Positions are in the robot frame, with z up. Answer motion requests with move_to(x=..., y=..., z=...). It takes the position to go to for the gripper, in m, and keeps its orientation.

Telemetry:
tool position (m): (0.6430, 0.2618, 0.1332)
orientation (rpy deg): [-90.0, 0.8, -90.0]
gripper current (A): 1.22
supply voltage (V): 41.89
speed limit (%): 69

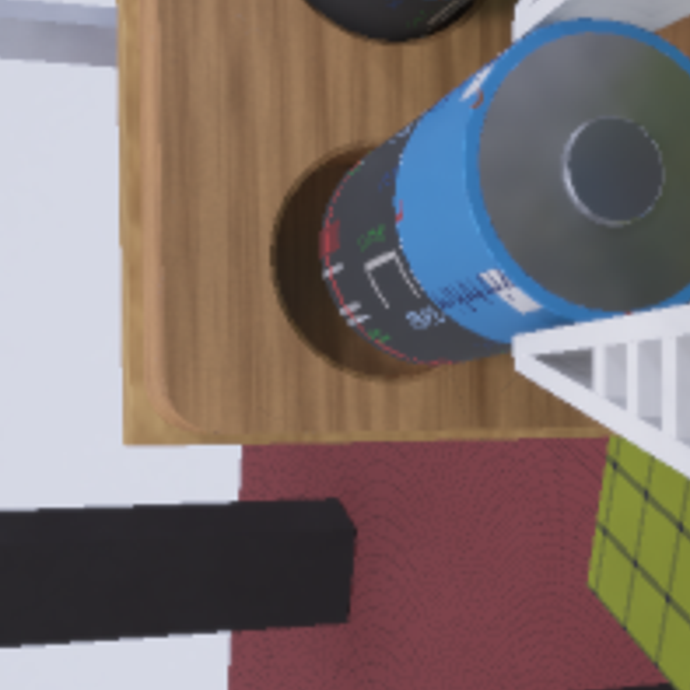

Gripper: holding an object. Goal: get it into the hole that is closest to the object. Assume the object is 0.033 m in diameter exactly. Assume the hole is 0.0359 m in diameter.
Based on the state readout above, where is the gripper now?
(0.6430, 0.2618, 0.1332)

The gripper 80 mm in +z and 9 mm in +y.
move_to(x=0.6430, y=0.2708, z=0.2132)
